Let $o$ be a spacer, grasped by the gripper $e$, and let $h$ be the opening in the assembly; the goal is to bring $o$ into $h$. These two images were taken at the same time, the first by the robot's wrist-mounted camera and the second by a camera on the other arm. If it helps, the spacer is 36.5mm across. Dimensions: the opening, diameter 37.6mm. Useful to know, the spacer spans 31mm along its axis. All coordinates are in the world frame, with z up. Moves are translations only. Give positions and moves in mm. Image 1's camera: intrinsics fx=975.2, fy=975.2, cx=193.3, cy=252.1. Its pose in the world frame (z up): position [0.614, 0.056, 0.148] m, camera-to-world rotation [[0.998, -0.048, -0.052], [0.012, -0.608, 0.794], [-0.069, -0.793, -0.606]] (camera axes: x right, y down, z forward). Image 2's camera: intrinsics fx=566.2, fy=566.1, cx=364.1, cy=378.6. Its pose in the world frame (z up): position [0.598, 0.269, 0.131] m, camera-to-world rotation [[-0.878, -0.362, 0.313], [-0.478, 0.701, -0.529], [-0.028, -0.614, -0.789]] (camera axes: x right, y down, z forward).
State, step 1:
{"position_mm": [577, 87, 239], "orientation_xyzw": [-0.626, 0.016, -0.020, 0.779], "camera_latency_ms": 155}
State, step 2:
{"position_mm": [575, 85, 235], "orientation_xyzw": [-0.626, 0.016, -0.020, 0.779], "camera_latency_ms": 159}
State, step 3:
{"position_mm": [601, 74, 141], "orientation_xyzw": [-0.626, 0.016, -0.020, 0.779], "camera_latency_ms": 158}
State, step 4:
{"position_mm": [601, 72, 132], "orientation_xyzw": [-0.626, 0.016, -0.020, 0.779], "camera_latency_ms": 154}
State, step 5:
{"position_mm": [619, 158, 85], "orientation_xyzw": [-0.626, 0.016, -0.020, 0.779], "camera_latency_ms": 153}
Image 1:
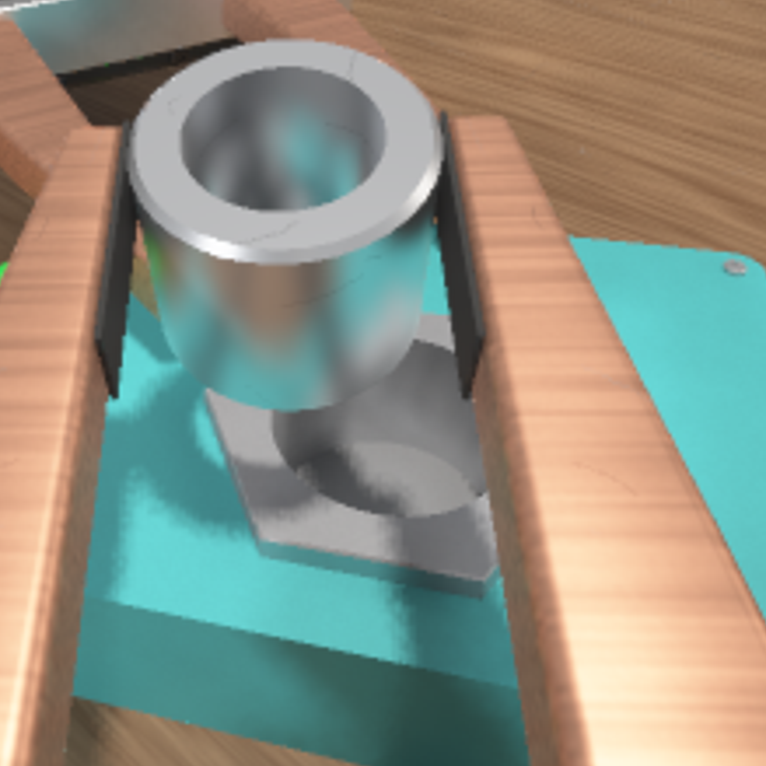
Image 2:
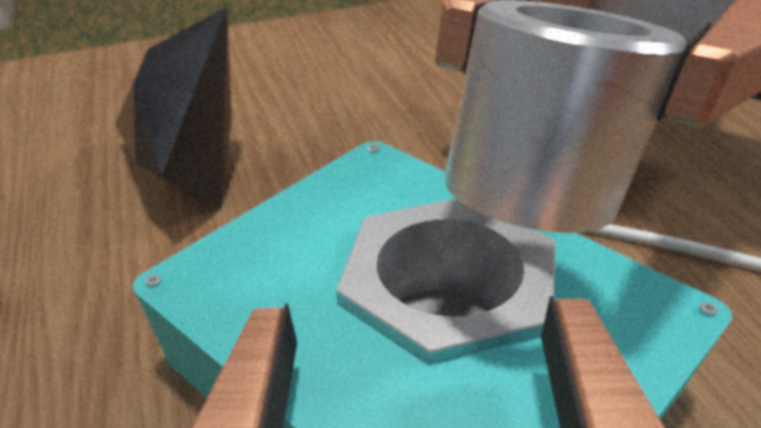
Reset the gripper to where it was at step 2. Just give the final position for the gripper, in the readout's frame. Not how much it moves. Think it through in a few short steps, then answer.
Now at [619, 158, 85]
Move by [-44, -73, 150]
x: 619 - 44 = 575
y: 158 - 73 = 85
z: 85 + 150 = 235
Answer: [575, 85, 235]
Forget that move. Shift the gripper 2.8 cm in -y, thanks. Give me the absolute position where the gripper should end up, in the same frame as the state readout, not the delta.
[619, 130, 85]
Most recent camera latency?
153 ms
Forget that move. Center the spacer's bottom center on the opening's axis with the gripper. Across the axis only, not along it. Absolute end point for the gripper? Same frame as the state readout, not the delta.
[635, 158, 85]
